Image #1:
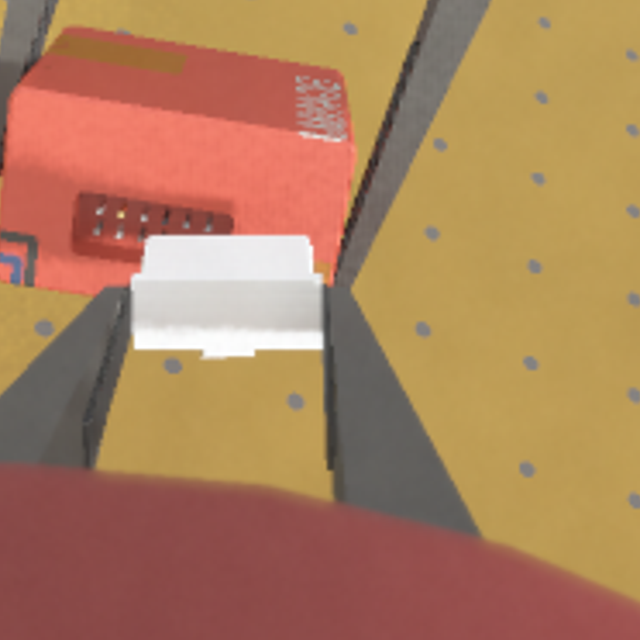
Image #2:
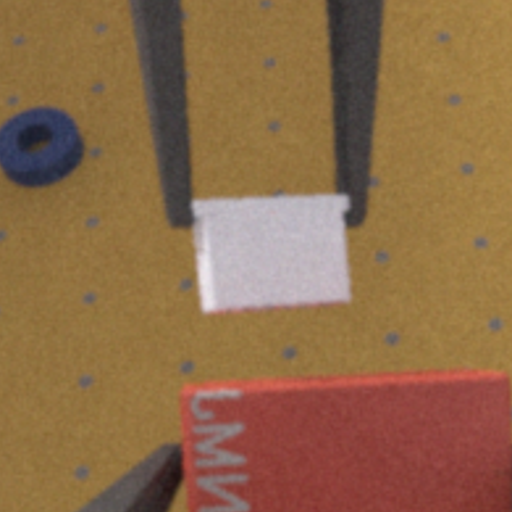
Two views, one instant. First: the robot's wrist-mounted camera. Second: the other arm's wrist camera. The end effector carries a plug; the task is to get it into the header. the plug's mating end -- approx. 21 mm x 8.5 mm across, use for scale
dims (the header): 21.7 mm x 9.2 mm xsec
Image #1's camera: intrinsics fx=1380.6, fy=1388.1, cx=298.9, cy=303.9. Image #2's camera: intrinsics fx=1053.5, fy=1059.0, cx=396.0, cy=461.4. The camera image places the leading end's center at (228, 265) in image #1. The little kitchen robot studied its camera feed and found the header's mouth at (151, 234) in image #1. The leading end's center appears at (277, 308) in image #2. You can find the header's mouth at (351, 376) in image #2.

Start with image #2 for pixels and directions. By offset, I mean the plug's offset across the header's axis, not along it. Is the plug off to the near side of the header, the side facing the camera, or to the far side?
near
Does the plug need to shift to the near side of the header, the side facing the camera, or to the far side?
far
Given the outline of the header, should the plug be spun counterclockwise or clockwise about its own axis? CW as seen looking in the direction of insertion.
clockwise
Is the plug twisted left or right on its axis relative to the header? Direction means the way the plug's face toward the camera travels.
right
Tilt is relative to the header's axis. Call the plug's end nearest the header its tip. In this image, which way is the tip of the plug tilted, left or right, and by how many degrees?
Right, 2 degrees
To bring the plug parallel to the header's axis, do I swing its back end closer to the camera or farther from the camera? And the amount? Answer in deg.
2° closer
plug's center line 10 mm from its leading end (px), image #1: (227, 296)
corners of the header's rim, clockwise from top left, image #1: (76, 189), (235, 215), (225, 278), (68, 253)
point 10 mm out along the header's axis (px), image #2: (347, 310)
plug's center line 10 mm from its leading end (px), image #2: (270, 240)
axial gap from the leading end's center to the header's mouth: 10.8 mm
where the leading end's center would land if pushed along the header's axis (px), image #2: (281, 380)
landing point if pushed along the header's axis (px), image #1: (231, 238)
